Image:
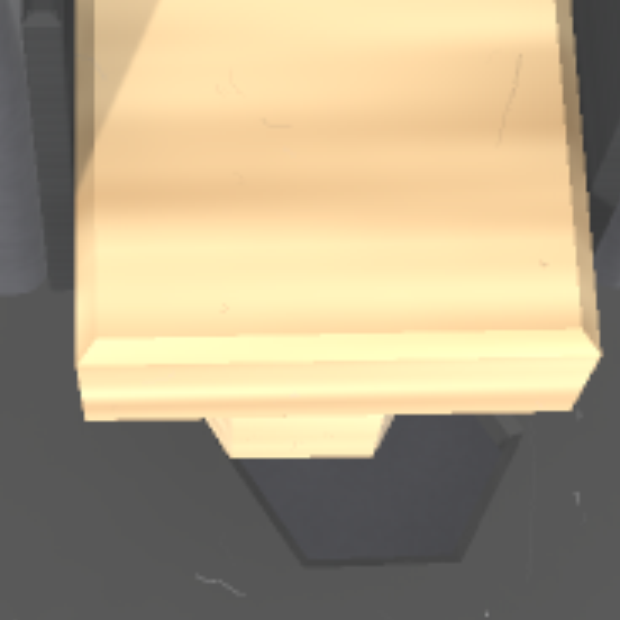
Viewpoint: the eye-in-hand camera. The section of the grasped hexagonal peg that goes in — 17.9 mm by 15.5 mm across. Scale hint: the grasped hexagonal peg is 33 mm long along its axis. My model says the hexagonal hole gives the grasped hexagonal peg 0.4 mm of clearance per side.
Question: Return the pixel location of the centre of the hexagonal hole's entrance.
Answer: (371, 437)
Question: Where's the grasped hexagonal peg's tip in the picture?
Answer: (297, 342)
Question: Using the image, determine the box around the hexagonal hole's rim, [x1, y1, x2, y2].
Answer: [239, 324, 504, 555]
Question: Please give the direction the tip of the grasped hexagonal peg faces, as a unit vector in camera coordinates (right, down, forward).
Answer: [0.01, 0.30, 0.95]
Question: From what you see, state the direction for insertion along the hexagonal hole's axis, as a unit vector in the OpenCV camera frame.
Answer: [-0.01, 0.36, 0.93]
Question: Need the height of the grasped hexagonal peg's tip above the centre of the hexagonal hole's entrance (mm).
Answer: 7.6
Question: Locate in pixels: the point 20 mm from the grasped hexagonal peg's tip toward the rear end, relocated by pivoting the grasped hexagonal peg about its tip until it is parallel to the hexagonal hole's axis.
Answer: (321, 199)
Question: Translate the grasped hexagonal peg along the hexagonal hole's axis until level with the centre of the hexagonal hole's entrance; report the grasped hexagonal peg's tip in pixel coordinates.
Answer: (289, 386)
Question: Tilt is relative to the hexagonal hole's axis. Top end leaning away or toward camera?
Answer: toward
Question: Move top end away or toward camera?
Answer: away
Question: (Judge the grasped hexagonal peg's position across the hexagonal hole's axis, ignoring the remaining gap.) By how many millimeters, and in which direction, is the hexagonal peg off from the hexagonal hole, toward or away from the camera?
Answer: 2.3 mm away from the camera
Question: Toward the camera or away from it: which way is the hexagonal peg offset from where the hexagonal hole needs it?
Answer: Away
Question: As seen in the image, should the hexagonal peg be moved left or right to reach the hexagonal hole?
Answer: Right
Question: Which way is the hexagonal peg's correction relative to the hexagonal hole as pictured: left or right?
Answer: Right
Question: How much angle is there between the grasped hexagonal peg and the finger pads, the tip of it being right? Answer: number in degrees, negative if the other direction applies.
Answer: 1
